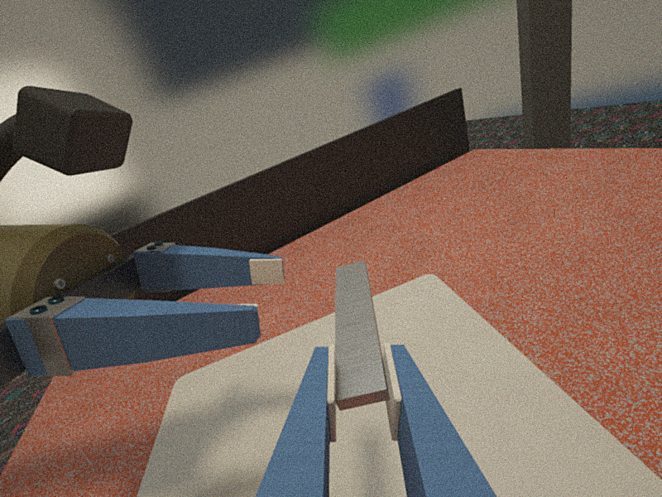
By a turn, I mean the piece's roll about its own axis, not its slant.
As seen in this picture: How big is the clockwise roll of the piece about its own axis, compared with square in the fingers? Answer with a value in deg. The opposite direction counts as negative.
-16
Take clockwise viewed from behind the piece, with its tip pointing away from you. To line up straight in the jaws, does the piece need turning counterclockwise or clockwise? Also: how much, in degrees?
16° clockwise
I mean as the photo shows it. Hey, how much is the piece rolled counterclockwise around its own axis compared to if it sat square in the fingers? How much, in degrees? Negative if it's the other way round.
16
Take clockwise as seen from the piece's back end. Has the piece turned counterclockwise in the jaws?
Yes
